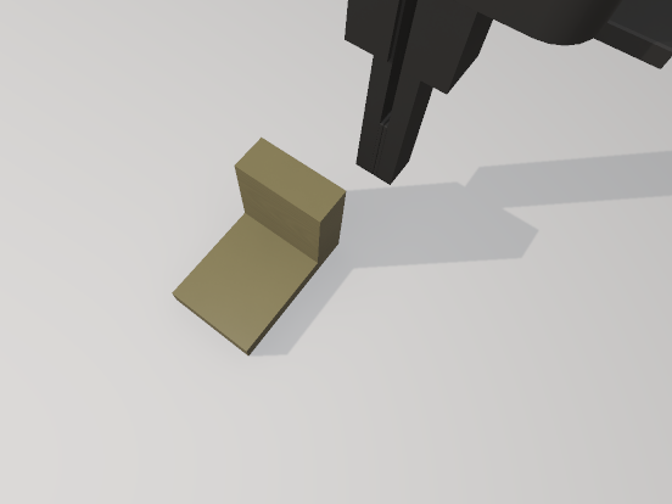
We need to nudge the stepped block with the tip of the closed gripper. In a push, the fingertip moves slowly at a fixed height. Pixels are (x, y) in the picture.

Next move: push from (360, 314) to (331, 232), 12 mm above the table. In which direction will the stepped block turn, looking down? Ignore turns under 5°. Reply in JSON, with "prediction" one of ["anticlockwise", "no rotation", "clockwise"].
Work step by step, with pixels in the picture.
In the picture, it goes mostly up.
The center of mass is at (275, 234). Projected to the push's height, it's at (275, 240).
The push's line passes right of the center of mass.
Pushing up, right of the center of mass, turns it counterclockwise.
Answer: {"prediction": "anticlockwise"}
